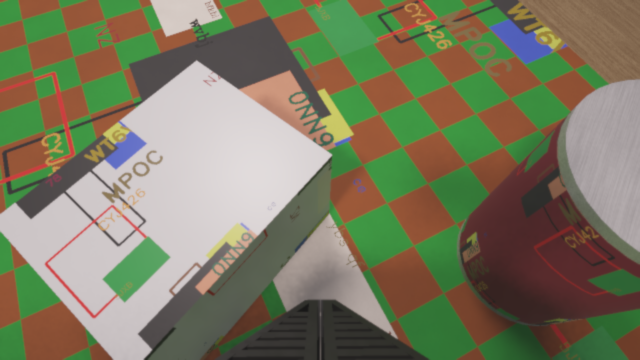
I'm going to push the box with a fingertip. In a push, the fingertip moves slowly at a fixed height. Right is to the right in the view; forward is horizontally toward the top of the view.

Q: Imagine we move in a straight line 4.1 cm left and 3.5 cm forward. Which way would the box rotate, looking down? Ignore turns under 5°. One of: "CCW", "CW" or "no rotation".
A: no rotation

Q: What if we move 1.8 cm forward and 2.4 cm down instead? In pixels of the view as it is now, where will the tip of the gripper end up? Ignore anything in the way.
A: [320, 281]

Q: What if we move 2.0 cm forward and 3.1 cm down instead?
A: [320, 281]

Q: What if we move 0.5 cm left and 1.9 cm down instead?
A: [309, 322]
